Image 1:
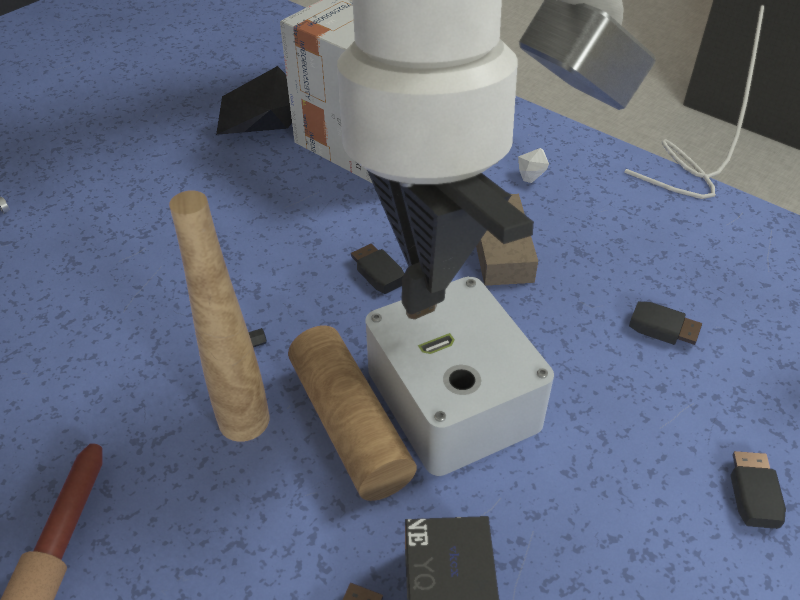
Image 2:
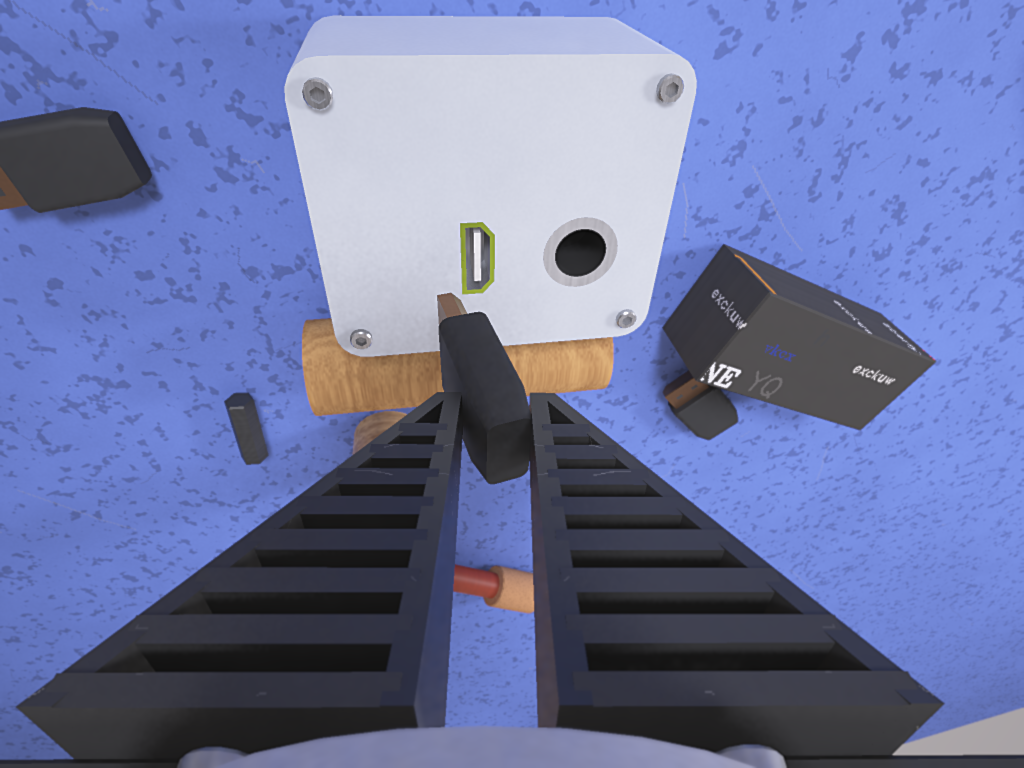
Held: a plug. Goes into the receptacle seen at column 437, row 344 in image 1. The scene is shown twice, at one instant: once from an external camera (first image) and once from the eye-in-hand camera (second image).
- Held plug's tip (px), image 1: [422, 311]
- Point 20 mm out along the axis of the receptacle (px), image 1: [438, 314]
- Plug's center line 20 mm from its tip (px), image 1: [424, 286]
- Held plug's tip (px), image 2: [449, 322]
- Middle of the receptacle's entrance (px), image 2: [477, 259]
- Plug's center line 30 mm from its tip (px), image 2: [501, 436]
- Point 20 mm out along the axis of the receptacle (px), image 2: [491, 312]
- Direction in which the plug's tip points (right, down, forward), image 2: [-0.34, -0.67, 0.66]
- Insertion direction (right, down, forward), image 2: [-0.17, -0.65, 0.74]
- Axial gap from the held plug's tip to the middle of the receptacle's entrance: 16.3 mm
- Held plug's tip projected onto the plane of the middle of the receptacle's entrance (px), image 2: [442, 278]
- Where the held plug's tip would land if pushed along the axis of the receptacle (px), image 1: [421, 336]
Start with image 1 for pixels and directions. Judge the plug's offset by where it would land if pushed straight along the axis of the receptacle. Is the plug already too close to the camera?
No
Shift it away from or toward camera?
Toward
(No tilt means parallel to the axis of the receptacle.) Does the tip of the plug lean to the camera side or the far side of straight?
It leans to the far side, by 11°.
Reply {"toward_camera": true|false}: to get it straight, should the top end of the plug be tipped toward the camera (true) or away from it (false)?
{"toward_camera": false}
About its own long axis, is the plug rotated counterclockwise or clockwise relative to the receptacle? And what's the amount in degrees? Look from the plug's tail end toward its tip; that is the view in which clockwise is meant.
0 deg
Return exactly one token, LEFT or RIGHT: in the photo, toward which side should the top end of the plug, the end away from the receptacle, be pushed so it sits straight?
LEFT
